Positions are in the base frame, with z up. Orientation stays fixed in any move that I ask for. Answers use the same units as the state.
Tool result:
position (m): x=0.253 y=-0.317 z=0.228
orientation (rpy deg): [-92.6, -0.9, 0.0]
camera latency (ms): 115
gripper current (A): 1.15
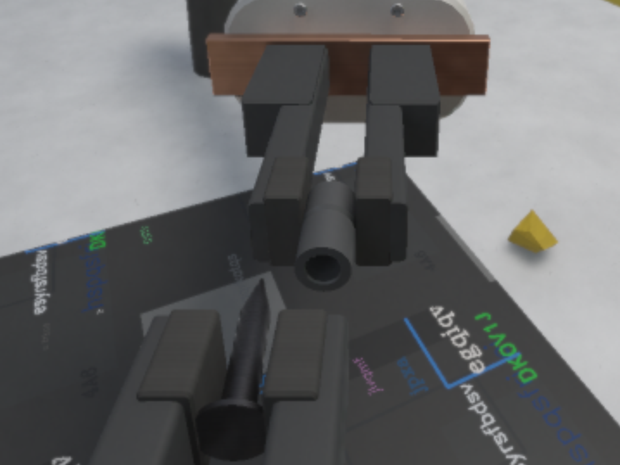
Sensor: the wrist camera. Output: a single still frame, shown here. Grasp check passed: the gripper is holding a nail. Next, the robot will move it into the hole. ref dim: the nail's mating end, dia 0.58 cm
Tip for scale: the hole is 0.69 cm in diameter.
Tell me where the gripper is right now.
x=0.253 y=-0.317 z=0.228
